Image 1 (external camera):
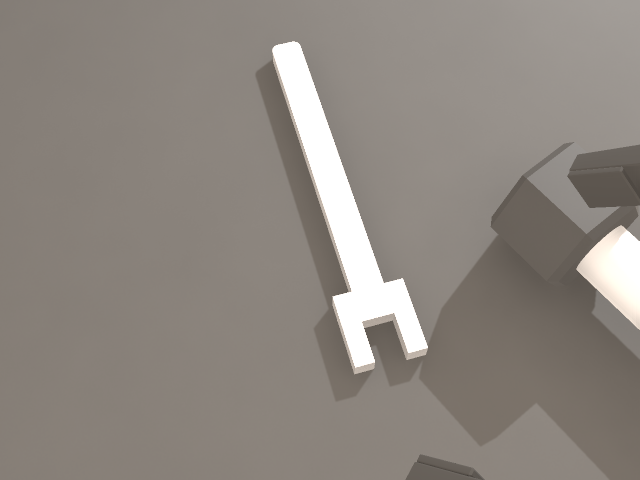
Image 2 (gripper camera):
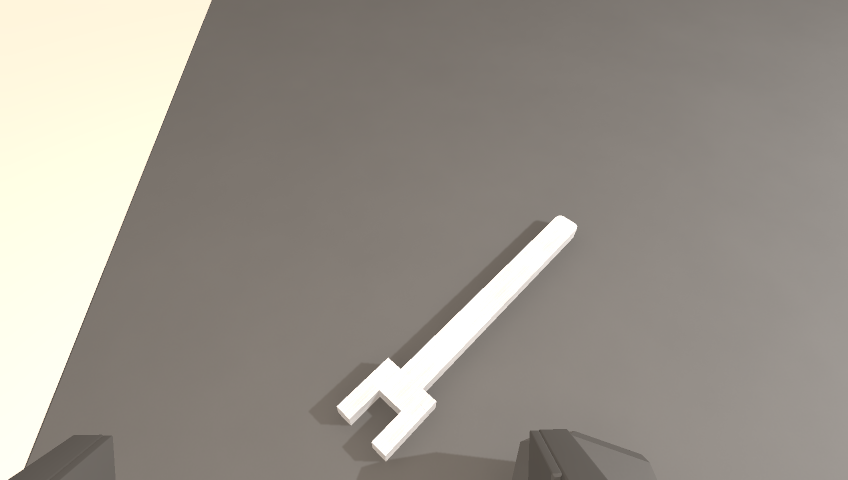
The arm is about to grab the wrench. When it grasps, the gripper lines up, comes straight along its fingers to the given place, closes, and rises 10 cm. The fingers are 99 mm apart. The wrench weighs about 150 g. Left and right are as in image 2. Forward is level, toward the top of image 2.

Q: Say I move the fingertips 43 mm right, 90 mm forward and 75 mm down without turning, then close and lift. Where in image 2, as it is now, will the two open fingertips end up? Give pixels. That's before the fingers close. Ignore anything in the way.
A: [354, 306] and [561, 306]

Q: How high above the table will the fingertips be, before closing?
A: 12 mm

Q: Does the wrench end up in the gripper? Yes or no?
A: No

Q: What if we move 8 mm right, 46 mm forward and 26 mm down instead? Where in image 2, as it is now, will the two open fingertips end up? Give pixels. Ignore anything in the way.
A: [228, 341] and [520, 339]

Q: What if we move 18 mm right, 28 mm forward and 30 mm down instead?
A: [247, 398] and [552, 395]

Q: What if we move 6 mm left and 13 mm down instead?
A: [115, 478] and [495, 472]

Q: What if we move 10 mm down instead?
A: [133, 475] and [521, 469]
